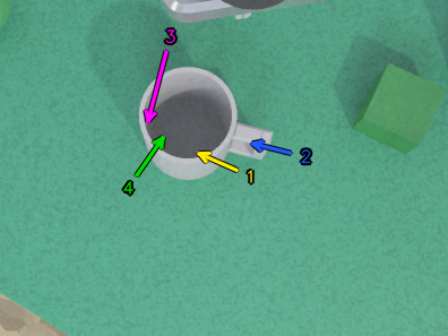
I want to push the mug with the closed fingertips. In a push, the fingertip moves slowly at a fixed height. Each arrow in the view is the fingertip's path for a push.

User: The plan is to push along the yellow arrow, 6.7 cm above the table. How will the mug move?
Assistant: It slides, and turns clockwise by about 25° (seen from above).
